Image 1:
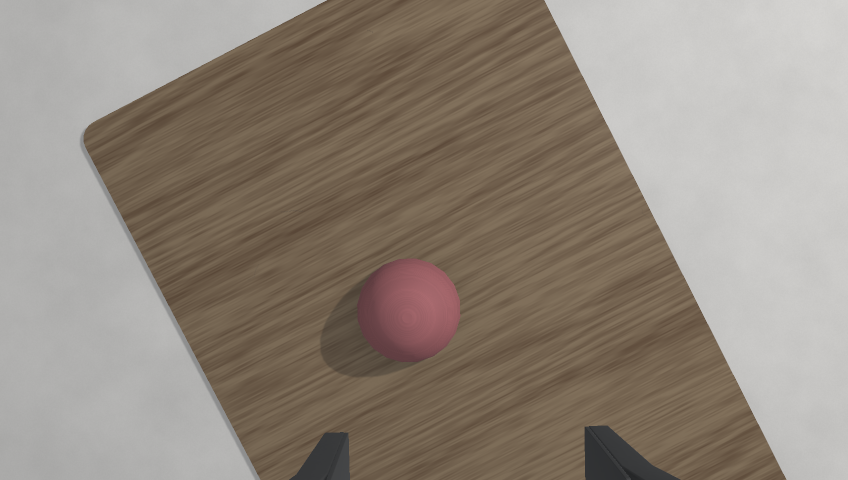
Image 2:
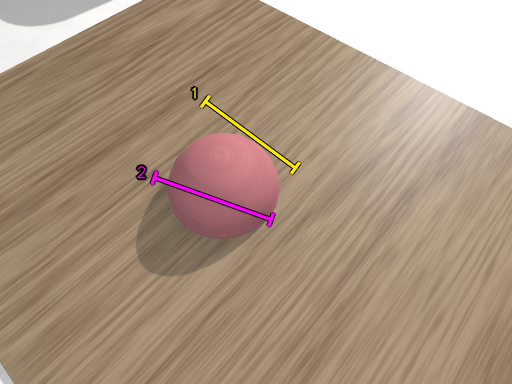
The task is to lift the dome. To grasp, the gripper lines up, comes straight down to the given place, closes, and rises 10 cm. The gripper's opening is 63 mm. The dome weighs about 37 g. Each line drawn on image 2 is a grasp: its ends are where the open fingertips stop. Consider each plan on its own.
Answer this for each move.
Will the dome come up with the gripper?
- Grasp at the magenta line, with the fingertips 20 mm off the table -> No
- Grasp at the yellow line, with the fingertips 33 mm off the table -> No
